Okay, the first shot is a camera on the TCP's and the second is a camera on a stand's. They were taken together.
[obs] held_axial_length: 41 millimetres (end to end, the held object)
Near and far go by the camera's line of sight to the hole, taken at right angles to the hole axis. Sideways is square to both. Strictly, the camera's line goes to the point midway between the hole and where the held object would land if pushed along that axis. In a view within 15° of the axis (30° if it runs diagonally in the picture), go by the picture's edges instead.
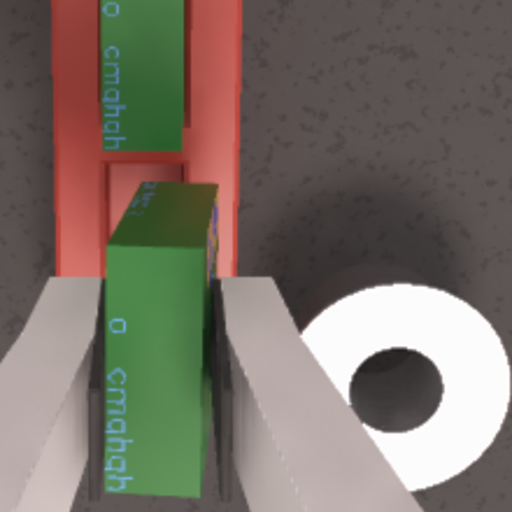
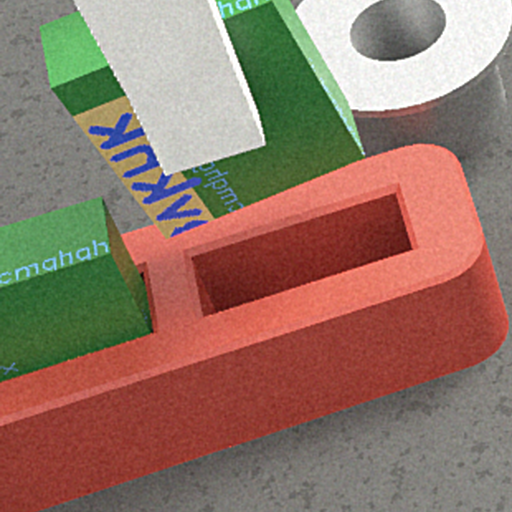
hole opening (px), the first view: (144, 258)
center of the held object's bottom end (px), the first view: (179, 281)
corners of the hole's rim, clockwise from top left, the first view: (104, 165), (184, 166), (182, 347), (105, 347)
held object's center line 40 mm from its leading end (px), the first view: (154, 369)
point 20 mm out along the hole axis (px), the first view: (142, 306)
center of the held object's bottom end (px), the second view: (259, 169)
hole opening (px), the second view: (300, 249)
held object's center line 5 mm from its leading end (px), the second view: (247, 152)
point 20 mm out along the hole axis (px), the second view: (267, 168)
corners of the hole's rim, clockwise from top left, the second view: (189, 252), (394, 188), (411, 246), (201, 313)
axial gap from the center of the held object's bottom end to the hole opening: 14.4 mm
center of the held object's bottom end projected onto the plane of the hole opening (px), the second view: (282, 227)
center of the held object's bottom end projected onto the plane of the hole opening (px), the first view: (178, 248)

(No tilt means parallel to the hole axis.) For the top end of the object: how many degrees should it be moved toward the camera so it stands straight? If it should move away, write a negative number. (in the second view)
-5°

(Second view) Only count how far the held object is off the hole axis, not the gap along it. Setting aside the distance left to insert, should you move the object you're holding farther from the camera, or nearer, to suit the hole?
Nearer

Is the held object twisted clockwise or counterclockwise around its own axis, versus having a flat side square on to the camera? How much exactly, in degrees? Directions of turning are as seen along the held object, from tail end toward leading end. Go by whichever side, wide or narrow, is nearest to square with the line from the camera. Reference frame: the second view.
clockwise, 14°

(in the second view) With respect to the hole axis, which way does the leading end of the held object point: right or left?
right

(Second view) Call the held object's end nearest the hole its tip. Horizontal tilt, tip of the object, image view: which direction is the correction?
Left

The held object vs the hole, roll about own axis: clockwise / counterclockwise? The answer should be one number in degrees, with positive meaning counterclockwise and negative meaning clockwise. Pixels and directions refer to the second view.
0

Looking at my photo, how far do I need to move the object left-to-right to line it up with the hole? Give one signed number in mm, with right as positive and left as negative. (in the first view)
-6.1 mm

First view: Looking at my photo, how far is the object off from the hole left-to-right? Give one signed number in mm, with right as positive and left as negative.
+6.1 mm
